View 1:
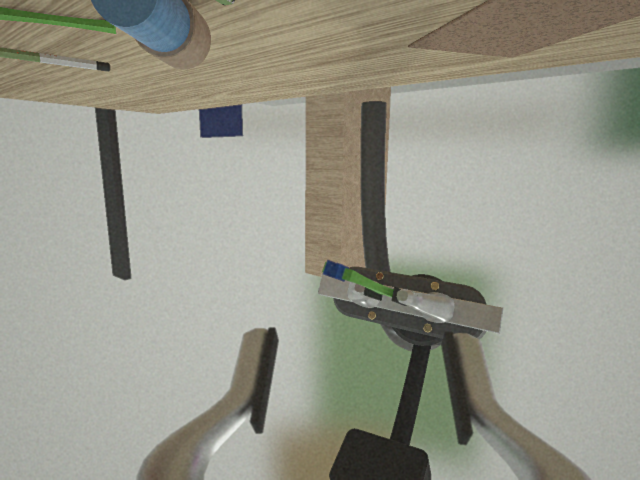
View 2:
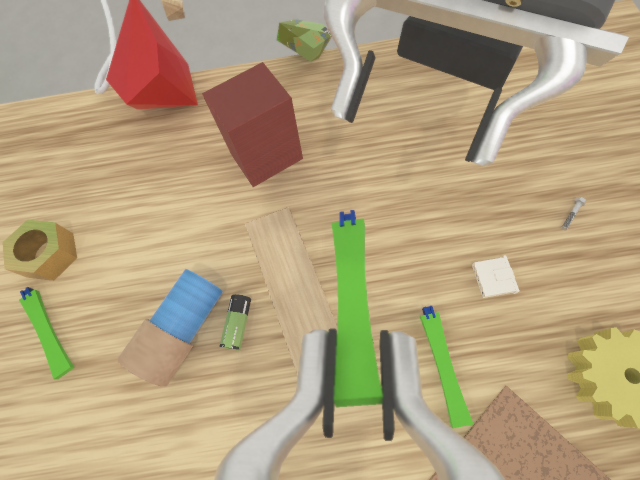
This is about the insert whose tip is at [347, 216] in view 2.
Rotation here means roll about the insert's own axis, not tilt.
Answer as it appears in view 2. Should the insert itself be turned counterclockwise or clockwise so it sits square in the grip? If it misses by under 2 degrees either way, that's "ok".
Clockwise

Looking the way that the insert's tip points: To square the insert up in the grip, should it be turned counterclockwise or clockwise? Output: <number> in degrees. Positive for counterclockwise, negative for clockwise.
-7

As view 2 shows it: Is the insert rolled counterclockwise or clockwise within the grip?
Counterclockwise

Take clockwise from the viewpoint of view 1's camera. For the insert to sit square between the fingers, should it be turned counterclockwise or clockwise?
Counterclockwise
